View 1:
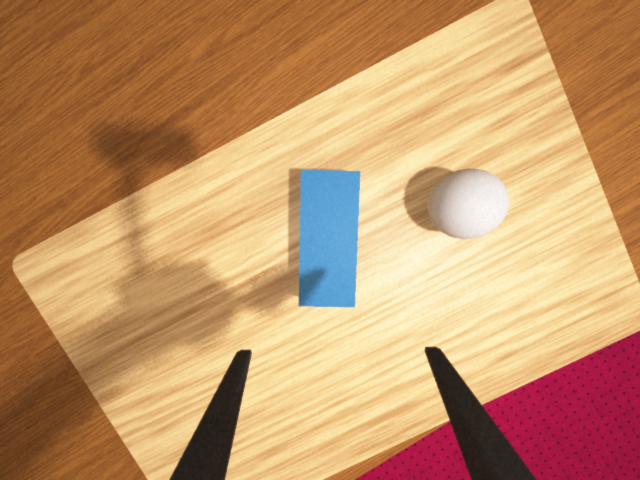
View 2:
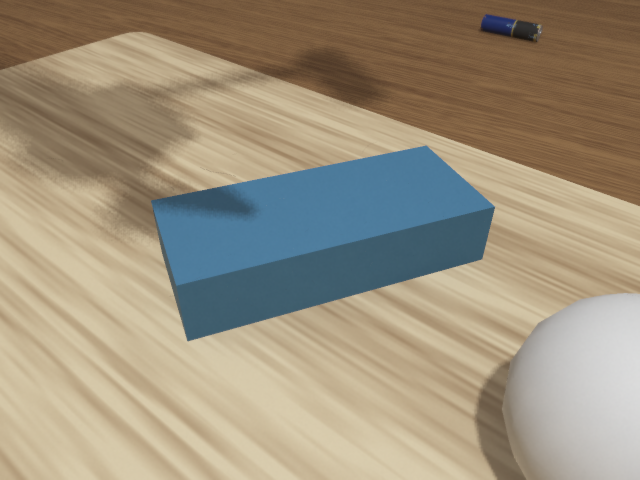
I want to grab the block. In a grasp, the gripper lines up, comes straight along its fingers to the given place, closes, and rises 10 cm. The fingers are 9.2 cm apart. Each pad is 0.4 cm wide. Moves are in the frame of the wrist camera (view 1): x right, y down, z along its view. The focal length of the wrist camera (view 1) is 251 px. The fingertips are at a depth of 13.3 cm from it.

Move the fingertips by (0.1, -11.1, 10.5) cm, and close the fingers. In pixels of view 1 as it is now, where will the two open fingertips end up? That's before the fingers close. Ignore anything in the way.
(282, 185) and (379, 184)

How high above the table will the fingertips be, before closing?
3.1 cm

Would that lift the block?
No.

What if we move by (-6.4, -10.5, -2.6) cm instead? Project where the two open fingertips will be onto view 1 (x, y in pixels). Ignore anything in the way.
(85, 131) and (300, 129)

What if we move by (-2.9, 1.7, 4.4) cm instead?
(228, 347) and (358, 345)
